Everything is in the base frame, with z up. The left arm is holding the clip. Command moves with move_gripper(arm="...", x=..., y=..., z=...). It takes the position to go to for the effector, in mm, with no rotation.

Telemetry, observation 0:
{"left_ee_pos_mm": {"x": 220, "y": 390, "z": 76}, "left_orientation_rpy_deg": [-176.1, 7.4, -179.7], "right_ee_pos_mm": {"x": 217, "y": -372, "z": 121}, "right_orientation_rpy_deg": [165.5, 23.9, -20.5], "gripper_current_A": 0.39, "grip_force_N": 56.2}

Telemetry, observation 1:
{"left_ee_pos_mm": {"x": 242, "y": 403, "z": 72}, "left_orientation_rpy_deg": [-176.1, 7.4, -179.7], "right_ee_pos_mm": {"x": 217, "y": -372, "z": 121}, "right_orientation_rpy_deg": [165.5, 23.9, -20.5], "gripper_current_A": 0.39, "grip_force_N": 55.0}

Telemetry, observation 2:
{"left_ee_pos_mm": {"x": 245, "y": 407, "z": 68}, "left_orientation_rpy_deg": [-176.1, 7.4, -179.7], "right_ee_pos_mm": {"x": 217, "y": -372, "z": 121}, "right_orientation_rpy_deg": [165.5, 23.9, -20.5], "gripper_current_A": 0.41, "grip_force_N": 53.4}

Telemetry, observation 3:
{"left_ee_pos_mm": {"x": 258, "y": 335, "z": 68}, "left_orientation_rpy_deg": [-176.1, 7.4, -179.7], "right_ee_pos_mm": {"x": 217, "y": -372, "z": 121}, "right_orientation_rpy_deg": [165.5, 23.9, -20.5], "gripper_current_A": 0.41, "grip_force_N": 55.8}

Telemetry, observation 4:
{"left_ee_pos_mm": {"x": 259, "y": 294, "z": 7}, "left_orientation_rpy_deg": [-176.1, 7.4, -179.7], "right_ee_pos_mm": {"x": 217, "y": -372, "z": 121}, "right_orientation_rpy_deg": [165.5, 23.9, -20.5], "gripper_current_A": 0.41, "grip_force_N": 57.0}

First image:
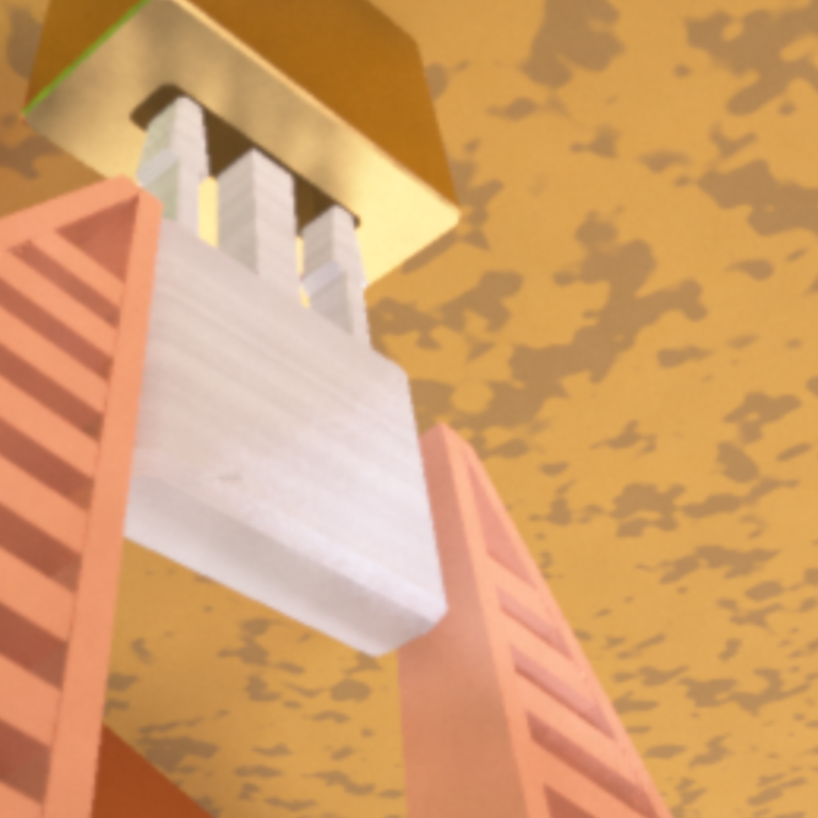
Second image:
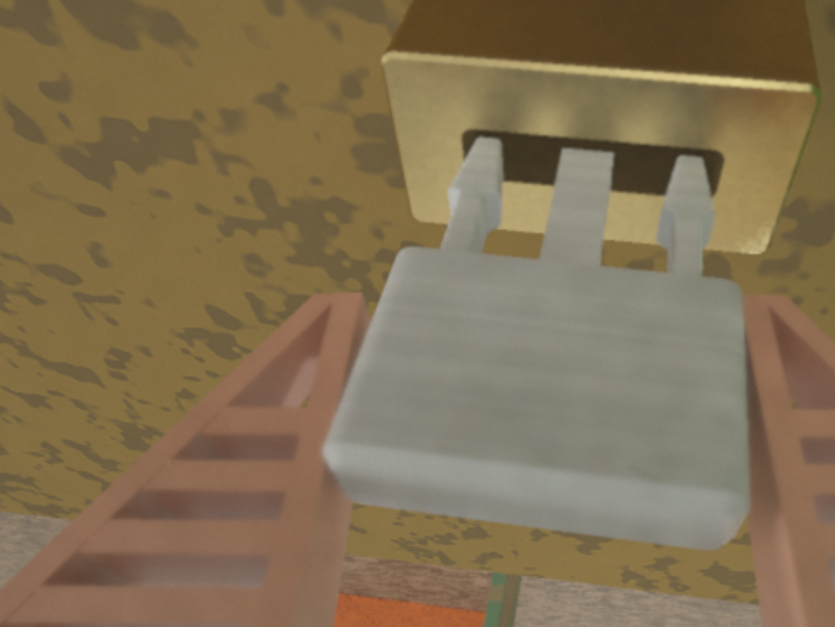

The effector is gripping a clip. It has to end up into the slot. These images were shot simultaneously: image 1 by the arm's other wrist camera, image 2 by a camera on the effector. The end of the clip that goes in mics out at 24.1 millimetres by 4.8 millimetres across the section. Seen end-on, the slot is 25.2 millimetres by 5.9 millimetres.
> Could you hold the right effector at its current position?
move_gripper(arm="right", x=217, y=-372, z=121)
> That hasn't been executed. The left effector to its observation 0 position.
move_gripper(arm="left", x=220, y=390, z=76)
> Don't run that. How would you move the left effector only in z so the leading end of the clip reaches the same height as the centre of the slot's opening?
move_gripper(arm="left", x=259, y=294, z=7)
